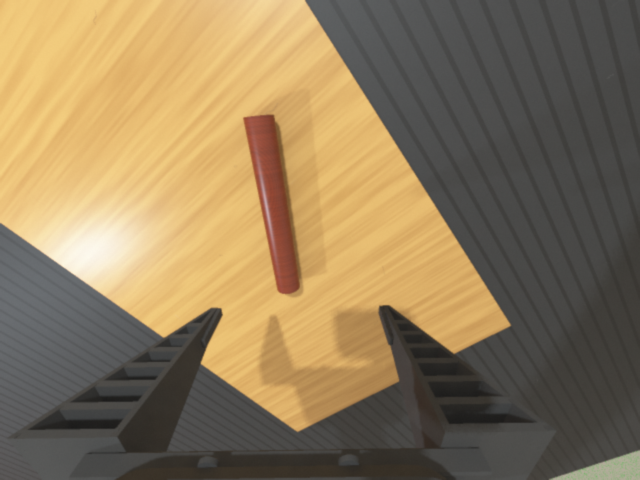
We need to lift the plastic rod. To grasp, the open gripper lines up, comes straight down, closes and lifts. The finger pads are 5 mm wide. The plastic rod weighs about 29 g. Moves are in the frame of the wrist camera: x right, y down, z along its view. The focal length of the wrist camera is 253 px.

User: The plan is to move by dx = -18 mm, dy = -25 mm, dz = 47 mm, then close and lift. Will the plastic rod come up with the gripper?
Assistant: No.
